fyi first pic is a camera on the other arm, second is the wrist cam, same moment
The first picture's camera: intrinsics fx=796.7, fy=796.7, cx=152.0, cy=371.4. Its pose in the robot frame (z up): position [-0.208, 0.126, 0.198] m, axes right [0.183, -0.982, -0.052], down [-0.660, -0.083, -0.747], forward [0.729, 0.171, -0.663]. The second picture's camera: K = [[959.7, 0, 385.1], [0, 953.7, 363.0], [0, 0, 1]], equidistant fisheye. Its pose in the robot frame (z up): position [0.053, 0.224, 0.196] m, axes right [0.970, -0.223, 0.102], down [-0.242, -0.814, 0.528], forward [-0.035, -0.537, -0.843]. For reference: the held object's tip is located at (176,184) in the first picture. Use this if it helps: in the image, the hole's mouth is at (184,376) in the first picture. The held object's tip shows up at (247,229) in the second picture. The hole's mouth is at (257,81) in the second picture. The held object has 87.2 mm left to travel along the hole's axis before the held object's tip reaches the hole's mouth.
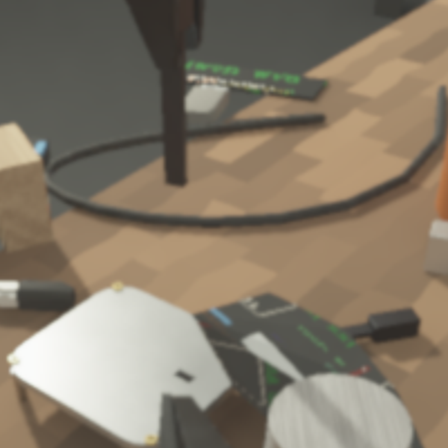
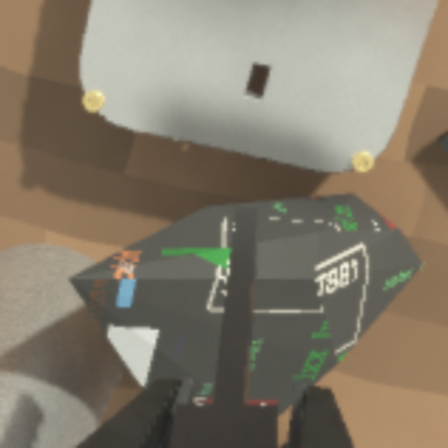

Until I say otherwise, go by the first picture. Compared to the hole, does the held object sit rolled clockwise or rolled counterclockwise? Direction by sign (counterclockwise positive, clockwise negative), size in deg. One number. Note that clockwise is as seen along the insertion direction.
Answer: 14
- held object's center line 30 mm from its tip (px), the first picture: (173,98)
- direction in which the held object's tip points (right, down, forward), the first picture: [0.05, 0.73, 0.68]
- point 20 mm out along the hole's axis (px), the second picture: (255,105)
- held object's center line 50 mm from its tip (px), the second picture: (229,432)
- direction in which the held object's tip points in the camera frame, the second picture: [-0.09, -0.54, 0.84]
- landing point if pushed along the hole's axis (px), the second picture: (258,78)
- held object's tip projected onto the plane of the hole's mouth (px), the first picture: (182,375)
